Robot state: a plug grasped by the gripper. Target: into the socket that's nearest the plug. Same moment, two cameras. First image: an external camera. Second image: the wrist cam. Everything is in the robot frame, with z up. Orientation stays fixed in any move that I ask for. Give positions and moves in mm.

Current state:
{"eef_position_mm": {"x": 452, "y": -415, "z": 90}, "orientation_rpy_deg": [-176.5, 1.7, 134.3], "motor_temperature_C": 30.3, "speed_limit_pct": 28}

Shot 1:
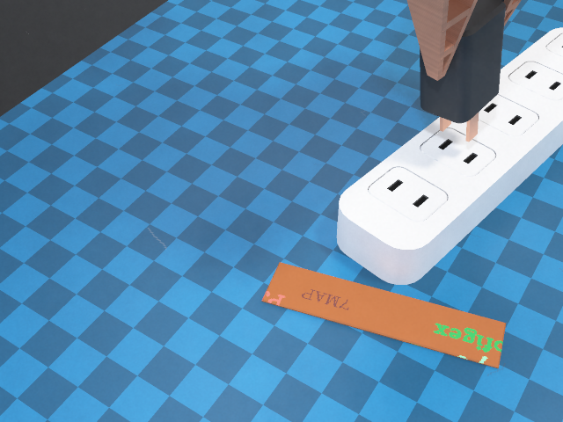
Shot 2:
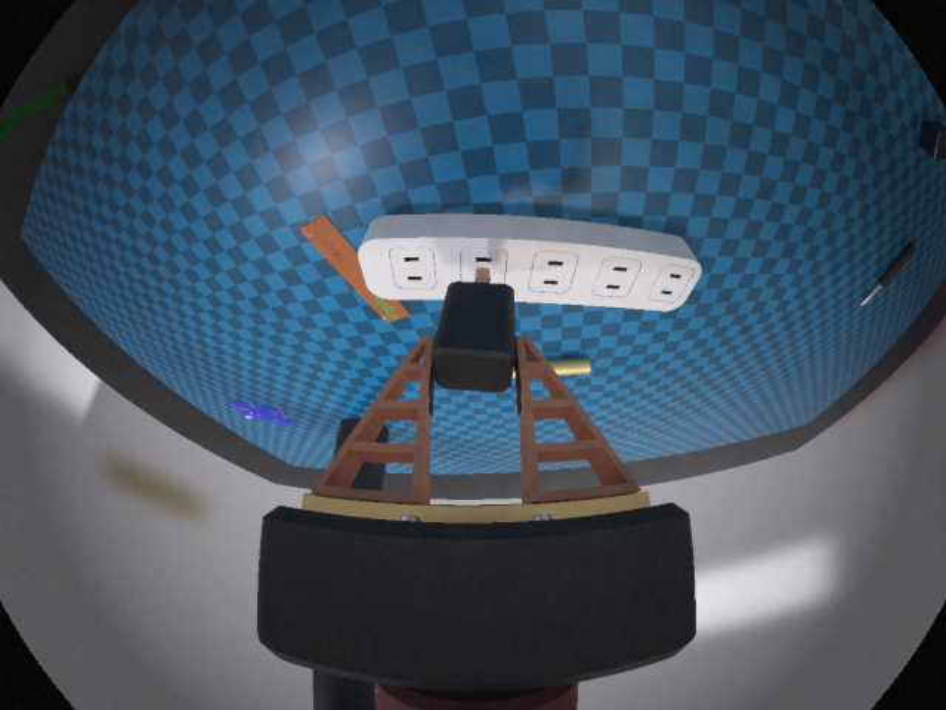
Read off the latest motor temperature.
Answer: 30.3 C
